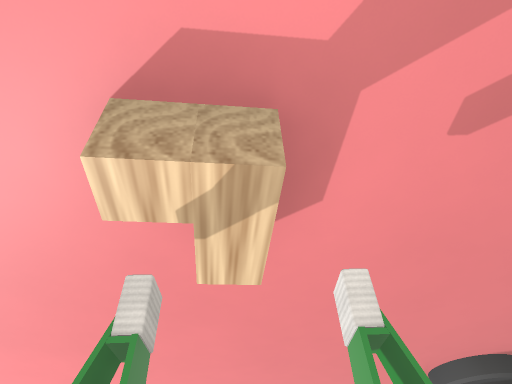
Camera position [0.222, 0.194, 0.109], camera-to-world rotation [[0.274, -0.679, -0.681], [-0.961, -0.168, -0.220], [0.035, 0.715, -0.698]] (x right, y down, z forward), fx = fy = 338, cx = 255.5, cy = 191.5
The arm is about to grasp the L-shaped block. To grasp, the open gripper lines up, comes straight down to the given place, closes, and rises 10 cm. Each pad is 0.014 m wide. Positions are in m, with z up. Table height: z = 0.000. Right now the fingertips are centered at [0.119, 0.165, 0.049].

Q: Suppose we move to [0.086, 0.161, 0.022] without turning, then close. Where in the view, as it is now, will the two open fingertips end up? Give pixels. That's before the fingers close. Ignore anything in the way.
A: [171, 269] and [303, 265]

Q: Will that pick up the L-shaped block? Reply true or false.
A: true

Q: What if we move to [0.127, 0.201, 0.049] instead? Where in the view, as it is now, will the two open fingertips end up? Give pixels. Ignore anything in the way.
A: [41, 261] and [244, 255]

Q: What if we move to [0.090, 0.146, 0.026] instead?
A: [205, 275] and [337, 272]
